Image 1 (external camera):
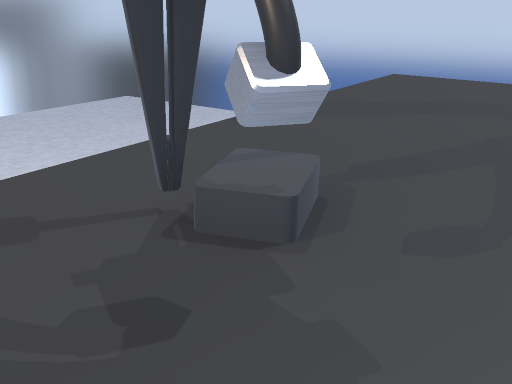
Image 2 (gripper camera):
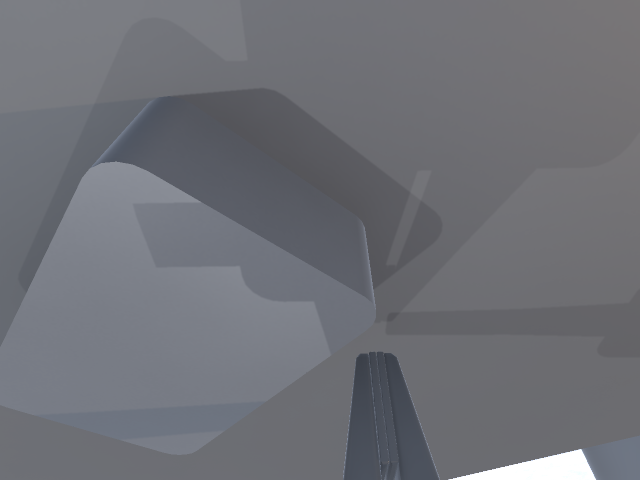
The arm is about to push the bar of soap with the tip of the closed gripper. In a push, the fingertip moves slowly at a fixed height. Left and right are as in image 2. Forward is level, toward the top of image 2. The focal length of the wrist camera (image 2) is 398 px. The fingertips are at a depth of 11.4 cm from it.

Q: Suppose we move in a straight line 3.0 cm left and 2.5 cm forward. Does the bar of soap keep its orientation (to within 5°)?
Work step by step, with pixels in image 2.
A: The push goes from (374, 362) to (262, 304).
In image 2, it goes mostly left.
The center of mass is at (175, 314).
The push's line passes above the center of mass.
Pushing left, above the center of mass, turns it counterclockwise.
Answer: No.
